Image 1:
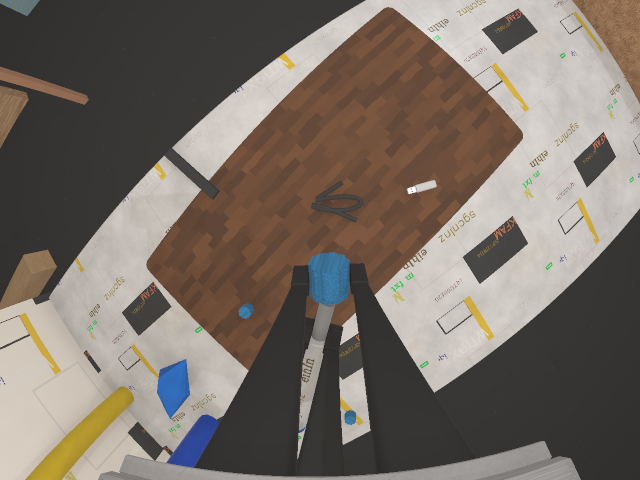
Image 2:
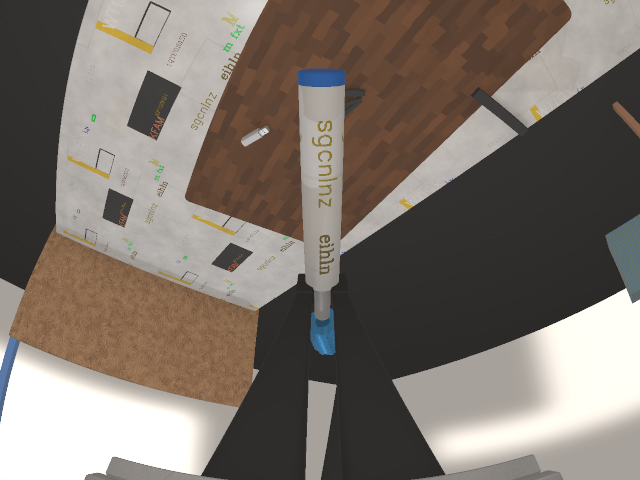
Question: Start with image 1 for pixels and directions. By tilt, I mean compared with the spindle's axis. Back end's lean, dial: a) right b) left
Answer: b
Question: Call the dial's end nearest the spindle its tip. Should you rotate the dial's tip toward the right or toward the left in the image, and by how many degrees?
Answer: Toward the left, 14°
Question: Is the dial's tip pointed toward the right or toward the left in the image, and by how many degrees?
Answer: Toward the right, 14°
